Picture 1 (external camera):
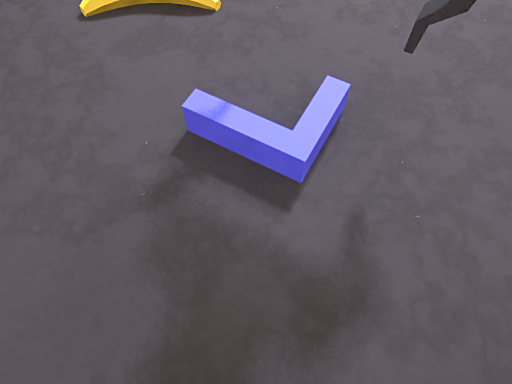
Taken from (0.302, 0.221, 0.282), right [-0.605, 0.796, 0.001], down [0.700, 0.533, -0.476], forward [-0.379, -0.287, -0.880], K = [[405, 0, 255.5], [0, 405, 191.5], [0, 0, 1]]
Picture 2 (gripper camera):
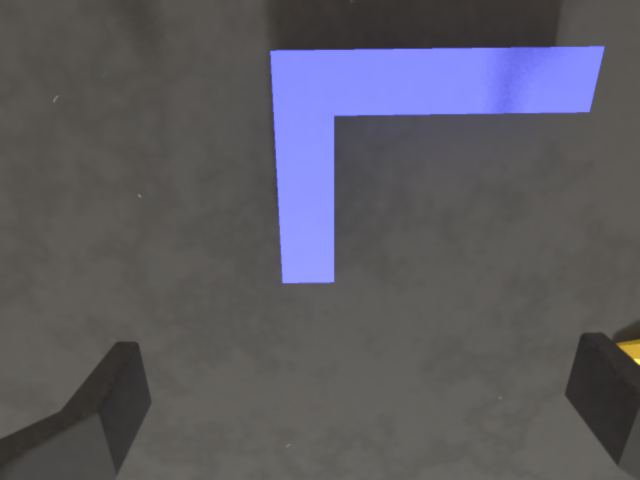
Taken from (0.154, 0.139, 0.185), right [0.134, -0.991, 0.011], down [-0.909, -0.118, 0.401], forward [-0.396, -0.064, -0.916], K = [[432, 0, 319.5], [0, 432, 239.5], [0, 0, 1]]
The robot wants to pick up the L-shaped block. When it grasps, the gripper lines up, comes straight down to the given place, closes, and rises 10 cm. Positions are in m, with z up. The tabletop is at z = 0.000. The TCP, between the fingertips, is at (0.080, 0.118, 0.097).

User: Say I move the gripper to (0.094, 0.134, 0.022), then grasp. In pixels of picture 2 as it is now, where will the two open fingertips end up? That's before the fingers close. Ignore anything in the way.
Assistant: (168, 215) and (443, 210)

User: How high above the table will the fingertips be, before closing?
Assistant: 0.022 m

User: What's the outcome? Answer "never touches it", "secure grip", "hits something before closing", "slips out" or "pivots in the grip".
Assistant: secure grip
